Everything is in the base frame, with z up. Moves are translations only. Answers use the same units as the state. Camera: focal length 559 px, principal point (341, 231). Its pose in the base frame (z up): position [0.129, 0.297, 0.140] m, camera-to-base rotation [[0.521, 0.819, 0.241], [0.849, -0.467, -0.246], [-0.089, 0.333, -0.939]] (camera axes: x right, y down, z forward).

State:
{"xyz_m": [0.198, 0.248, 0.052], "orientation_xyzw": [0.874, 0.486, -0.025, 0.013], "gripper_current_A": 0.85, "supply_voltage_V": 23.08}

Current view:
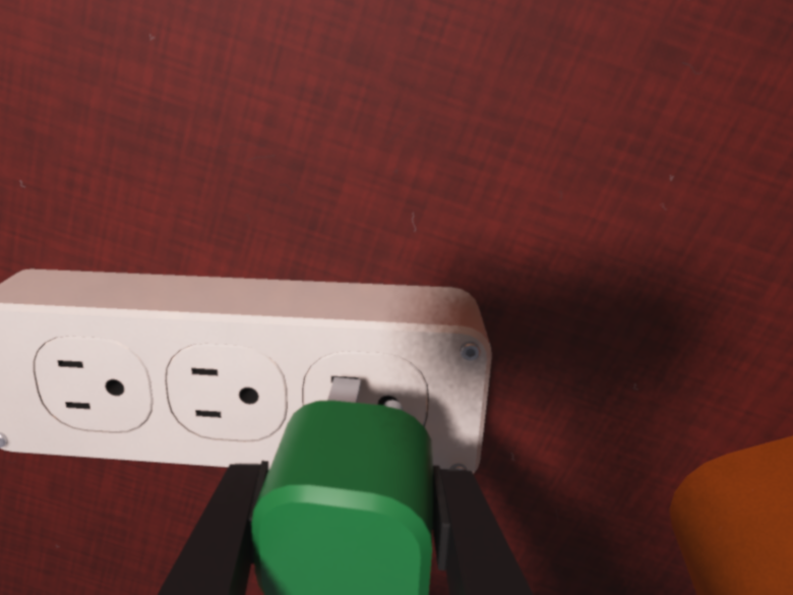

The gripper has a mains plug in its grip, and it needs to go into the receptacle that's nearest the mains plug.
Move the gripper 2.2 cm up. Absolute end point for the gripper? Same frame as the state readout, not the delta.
[0.198, 0.248, 0.074]
